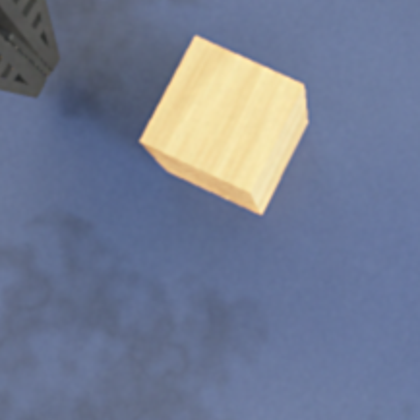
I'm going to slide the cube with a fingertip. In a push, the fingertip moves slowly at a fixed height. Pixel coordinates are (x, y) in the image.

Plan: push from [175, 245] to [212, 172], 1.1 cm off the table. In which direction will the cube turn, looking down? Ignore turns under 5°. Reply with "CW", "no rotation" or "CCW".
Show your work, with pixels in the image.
In the image, it goes mostly up.
The center of mass is at [230, 131].
The push's line passes through the center of mass.
Pushing up, through the center of mass, slides it with almost no turn.
Answer: no rotation
